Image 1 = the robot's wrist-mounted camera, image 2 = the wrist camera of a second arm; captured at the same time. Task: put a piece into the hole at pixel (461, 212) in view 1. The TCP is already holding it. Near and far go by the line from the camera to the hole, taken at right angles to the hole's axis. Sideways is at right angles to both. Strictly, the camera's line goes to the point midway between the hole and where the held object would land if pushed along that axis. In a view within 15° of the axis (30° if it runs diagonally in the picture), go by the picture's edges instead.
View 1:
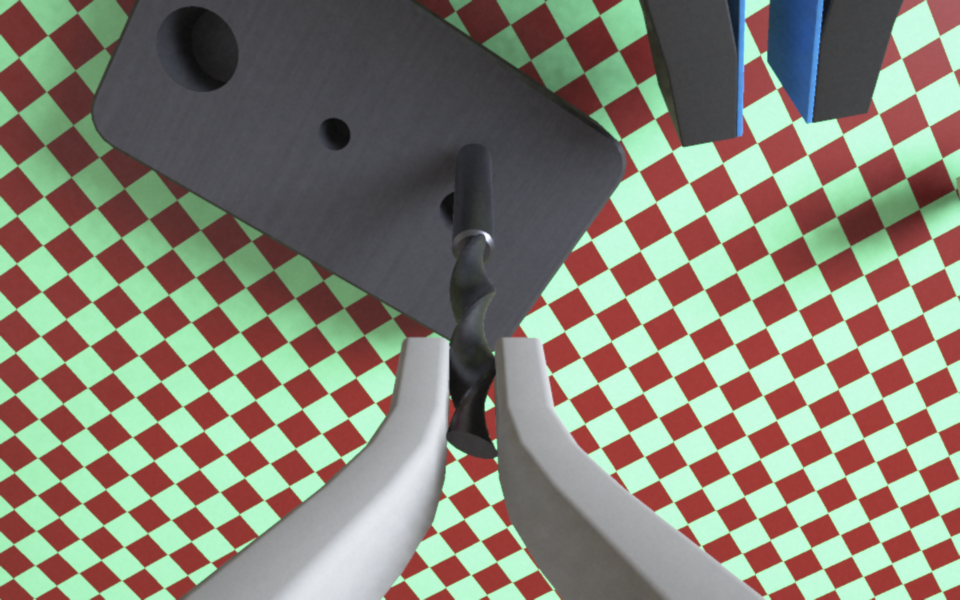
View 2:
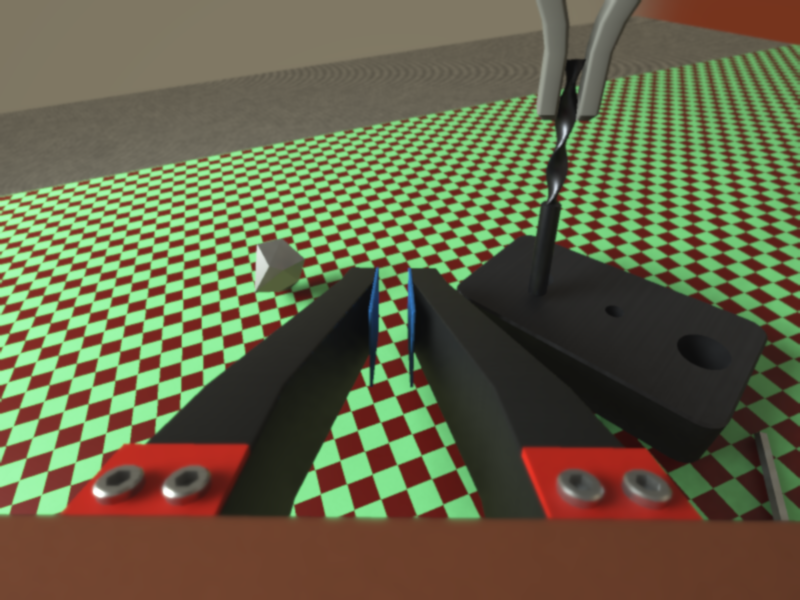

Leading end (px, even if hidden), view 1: (473, 158)
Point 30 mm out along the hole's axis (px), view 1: (458, 259)
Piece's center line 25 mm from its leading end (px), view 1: (473, 222)
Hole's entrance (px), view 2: (541, 278)
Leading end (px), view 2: (536, 293)
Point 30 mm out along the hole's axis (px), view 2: (555, 210)
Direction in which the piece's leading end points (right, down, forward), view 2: [0.01, 0.88, 0.47]
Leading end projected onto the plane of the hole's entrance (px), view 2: (536, 296)
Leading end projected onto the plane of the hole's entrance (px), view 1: (473, 156)
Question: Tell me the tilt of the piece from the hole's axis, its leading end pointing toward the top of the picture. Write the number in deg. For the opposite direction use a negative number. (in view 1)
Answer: 14
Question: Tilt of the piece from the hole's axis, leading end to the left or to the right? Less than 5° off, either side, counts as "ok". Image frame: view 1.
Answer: ok
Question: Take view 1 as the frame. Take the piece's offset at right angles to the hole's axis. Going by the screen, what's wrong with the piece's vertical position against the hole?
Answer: It's high
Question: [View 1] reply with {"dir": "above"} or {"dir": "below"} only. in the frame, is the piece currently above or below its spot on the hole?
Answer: {"dir": "above"}
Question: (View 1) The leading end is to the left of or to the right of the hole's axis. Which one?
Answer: Right
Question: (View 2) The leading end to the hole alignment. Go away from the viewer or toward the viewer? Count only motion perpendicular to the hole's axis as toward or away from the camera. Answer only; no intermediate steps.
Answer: Away
